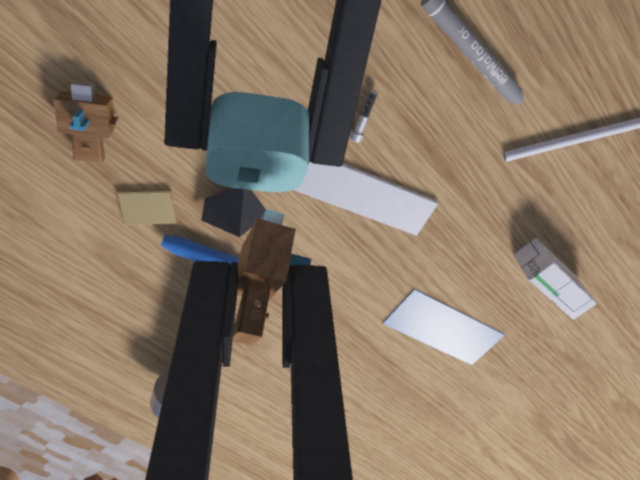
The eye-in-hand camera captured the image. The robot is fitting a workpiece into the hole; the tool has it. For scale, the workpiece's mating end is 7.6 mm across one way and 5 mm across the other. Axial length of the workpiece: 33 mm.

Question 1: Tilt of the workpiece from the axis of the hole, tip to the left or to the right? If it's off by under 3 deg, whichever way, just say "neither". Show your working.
Tip at (272, 216)
30 mm back along its center line: (248, 325)
If it were straight, that would be at (267, 328)
The difference has a component of 19.1 px to the left
At about 4.11 px/mm, that's 19.1 / 4.11 = 4.6 mm
Its rear end leans asin(4.6 / 30) = 9° that way, so its tip points to the right
Answer: Right
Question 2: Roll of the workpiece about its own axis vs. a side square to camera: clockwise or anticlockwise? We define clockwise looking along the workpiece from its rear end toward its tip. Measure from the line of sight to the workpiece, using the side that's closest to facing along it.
Clockwise
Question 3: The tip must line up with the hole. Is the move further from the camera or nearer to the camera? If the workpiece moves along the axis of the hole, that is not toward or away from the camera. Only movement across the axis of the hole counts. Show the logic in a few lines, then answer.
Tip at (272, 216), hole at (248, 175)
Gap along the axis ≈ 9.7 mm
Pushed straight in, it lands at (273, 183)
Its miss has a component of 7.1 px further from the camera
Scale that way ≈ 1.73 px/mm
Offset = 7.1 / 1.73 = 4.1 mm
Answer: Nearer
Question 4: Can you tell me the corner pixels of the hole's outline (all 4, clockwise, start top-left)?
(239, 166), (261, 169), (257, 183), (236, 181)
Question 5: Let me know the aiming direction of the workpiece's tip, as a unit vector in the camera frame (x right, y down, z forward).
[0.16, -0.90, 0.40]
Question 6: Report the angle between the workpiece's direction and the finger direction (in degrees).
35 deg
